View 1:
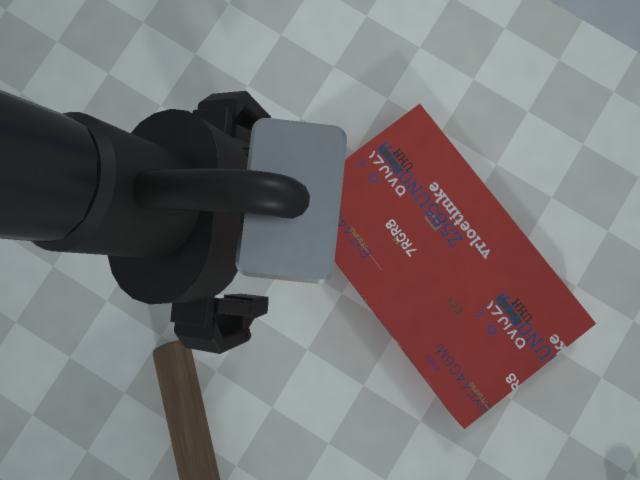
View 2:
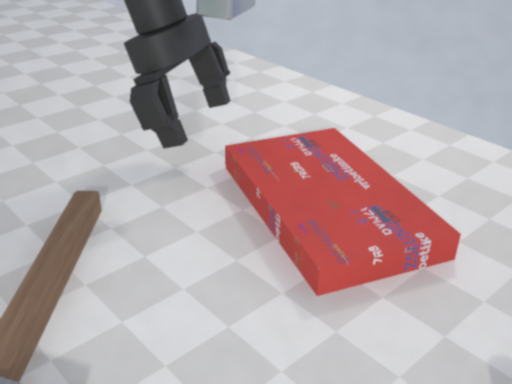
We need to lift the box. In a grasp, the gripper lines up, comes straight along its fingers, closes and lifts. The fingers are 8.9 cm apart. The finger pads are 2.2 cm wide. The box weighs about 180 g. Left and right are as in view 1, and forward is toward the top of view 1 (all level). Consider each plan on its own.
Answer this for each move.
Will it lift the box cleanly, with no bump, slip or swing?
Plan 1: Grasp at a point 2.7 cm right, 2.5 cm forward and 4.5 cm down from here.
No.
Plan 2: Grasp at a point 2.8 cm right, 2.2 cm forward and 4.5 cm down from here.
No.
